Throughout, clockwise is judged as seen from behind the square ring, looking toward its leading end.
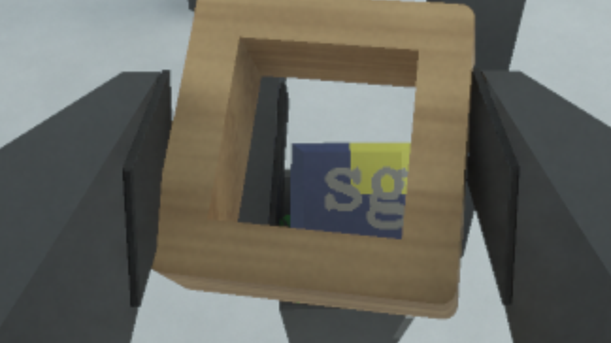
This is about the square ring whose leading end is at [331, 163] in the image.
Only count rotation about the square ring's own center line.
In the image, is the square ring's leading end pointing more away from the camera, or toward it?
Away
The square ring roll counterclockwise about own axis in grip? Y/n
No
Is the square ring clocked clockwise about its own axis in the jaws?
Yes
